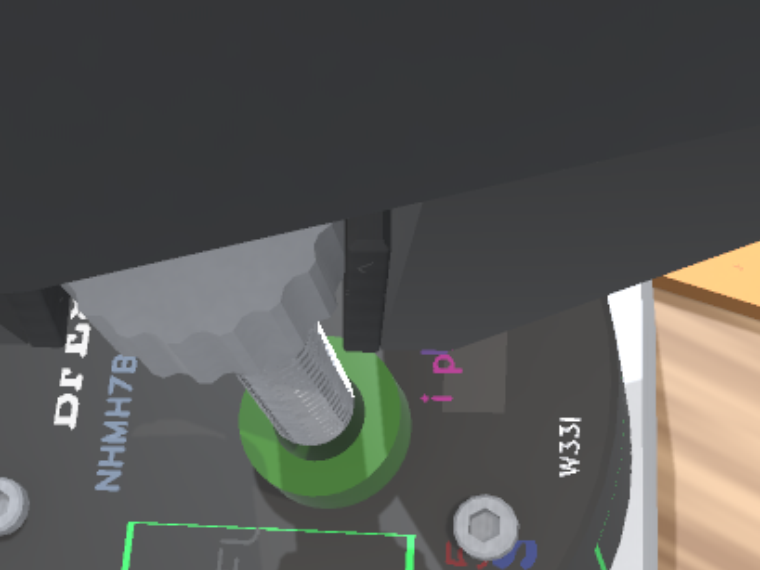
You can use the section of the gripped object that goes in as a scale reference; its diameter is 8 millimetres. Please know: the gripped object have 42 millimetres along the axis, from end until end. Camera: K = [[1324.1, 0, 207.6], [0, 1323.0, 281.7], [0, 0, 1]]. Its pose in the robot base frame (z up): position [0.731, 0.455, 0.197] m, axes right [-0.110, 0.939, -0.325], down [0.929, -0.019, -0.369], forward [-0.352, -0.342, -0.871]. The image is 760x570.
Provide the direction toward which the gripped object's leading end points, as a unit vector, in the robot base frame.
[0.02, -0.07, -1.00]
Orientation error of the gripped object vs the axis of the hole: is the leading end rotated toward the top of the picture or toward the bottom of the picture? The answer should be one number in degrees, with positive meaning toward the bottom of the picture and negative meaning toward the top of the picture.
1
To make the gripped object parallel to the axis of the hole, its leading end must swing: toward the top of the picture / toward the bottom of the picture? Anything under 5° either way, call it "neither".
neither
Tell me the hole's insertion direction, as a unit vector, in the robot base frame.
[0.00, 0.00, -1.00]
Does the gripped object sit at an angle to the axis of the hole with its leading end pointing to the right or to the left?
left
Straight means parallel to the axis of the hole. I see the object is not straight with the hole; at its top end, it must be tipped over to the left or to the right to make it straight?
It must be tipped to the left.
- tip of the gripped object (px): (312, 405)
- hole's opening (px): (318, 414)
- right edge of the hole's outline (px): (365, 409)
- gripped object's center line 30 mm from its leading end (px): (231, 275)
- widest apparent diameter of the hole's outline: 95 px
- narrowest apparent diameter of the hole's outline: 89 px
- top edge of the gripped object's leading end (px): (311, 366)
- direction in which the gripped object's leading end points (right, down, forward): [0.26, 0.39, 0.88]
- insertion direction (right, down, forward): [0.32, 0.37, 0.87]
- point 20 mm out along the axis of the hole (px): (254, 343)
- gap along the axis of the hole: 2.1 mm
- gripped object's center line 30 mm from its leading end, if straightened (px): (204, 285)
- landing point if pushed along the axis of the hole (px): (318, 412)
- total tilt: 4°
